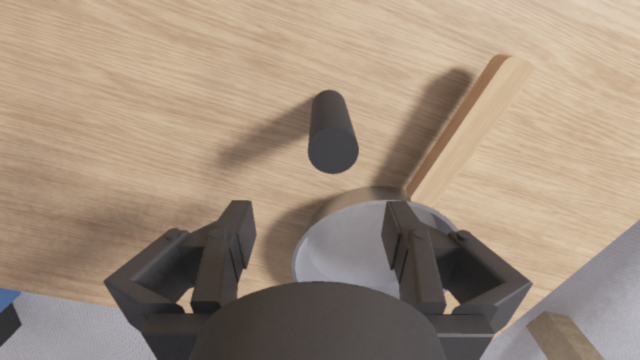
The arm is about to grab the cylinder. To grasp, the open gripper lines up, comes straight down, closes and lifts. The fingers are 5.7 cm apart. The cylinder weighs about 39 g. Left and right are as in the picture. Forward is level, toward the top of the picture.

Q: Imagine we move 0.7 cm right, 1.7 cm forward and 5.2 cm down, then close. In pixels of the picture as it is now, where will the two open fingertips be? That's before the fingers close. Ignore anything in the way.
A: [281, 137] and [380, 138]

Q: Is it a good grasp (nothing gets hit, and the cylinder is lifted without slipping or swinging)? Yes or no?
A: Yes
